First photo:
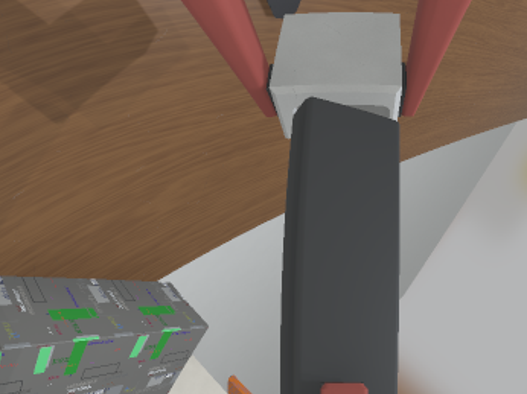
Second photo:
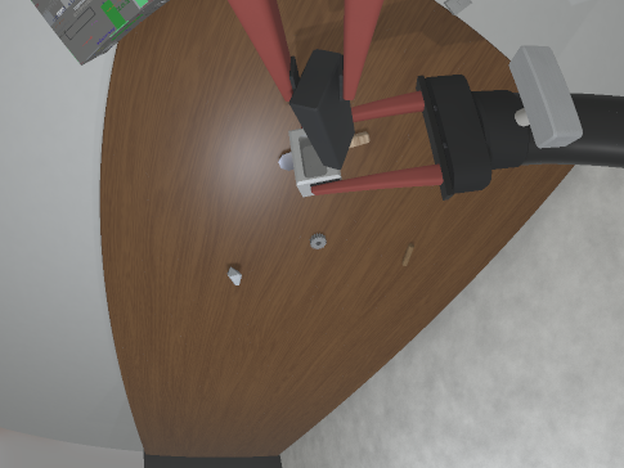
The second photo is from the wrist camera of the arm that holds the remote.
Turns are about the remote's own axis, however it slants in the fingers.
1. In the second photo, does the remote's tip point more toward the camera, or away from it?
Away
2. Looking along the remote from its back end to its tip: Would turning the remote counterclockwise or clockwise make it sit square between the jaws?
Counterclockwise
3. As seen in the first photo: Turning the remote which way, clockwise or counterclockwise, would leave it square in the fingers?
Counterclockwise
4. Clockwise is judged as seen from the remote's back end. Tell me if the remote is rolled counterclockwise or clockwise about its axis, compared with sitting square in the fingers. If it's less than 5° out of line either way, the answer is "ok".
Clockwise
